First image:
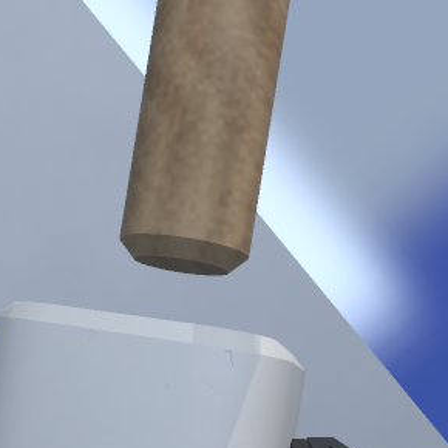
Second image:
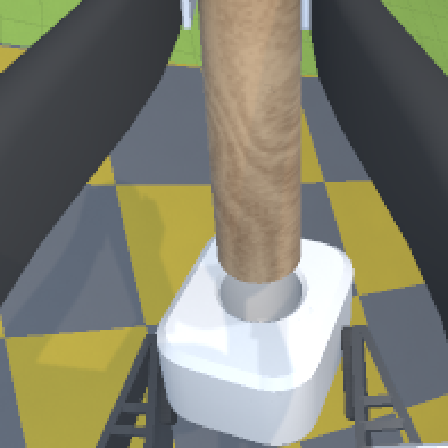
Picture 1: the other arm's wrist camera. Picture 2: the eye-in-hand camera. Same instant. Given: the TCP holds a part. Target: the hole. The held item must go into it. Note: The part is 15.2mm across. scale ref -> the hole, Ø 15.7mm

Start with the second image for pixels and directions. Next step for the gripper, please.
It's lined up and straight, so guide it straight in.
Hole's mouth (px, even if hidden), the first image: (170, 333)
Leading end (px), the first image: (181, 266)
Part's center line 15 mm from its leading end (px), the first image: (201, 138)
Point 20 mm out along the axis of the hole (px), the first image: (197, 163)
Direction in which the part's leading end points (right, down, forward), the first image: [-0.16, 0.99, 0.00]
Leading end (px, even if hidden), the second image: (259, 260)
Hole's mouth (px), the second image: (261, 287)
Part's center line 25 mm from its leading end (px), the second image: (255, 158)
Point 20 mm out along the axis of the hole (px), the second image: (257, 213)
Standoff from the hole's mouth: 7.9 mm
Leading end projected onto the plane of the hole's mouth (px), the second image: (261, 287)
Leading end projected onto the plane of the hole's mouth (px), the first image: (170, 333)
